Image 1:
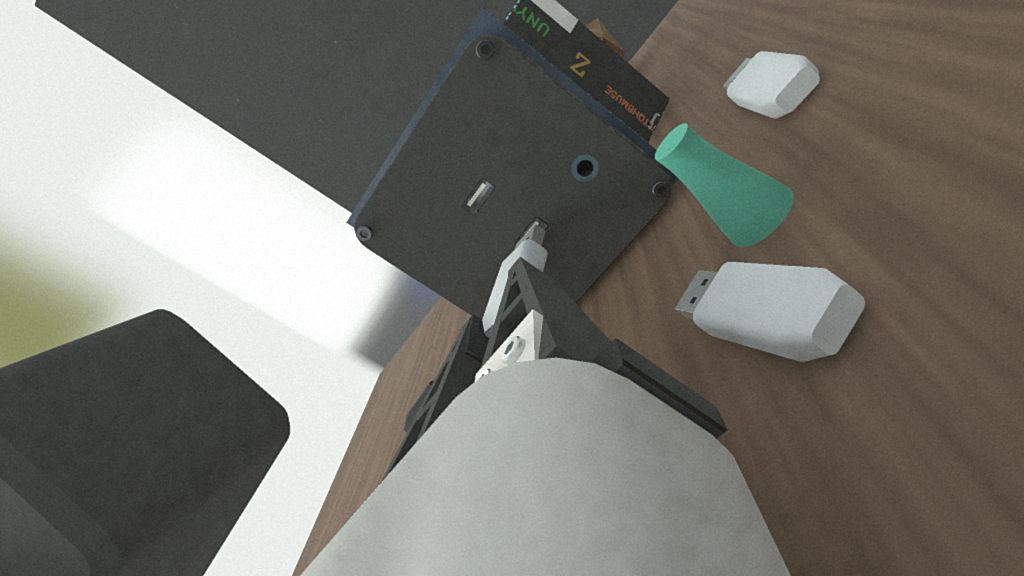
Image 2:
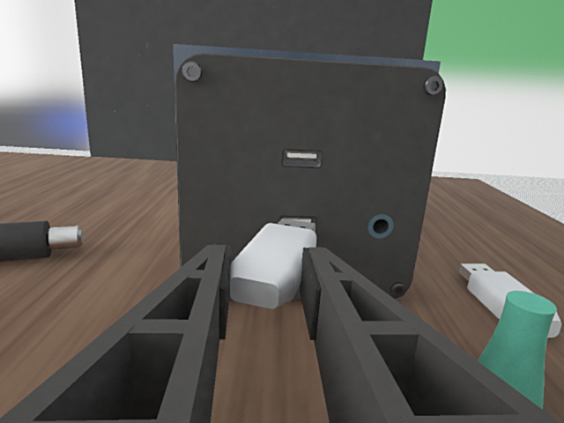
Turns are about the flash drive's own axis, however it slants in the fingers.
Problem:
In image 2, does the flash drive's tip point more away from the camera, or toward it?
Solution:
Away
